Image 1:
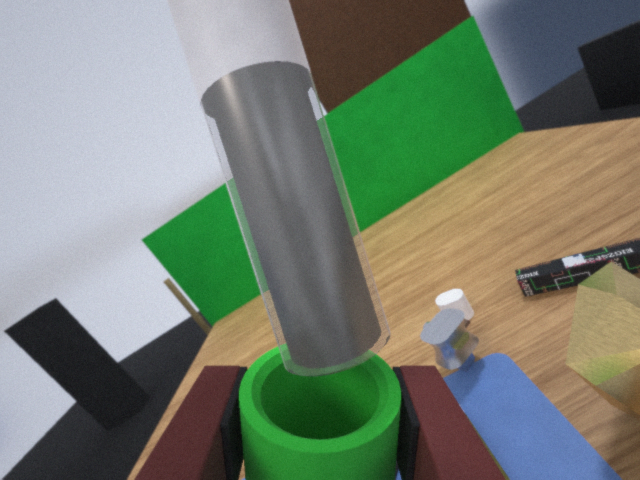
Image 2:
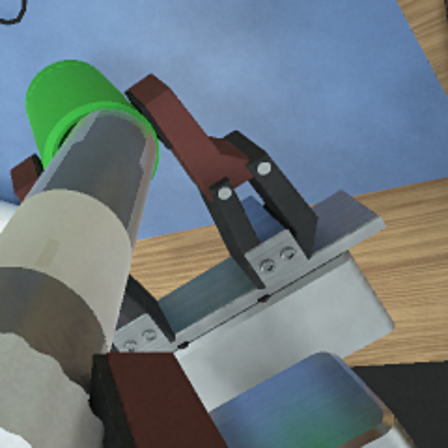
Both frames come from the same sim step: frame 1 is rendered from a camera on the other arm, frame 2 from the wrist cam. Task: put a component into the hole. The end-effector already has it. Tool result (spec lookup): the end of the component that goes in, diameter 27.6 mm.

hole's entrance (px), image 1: x=320, y=381
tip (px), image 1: x=337, y=349
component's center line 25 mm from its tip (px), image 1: x=308, y=254
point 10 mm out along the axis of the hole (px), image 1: x=320, y=345
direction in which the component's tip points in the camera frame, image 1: [0.30, 0.95, 0.03]
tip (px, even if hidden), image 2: x=111, y=149
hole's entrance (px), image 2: x=101, y=157
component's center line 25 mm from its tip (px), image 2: x=98, y=178
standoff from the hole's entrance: 6.8 mm
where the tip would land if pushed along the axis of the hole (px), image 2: x=107, y=142
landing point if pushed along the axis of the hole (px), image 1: x=337, y=372
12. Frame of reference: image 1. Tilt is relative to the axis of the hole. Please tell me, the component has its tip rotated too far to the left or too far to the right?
Too far to the right.
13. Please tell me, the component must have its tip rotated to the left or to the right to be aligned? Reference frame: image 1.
To the left.
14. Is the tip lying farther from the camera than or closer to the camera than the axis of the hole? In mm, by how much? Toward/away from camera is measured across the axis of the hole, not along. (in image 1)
3.5 mm farther
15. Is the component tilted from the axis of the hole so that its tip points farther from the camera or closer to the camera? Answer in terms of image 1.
closer
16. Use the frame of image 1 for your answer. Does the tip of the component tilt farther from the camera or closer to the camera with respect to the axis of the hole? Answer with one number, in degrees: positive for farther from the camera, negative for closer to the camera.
-12
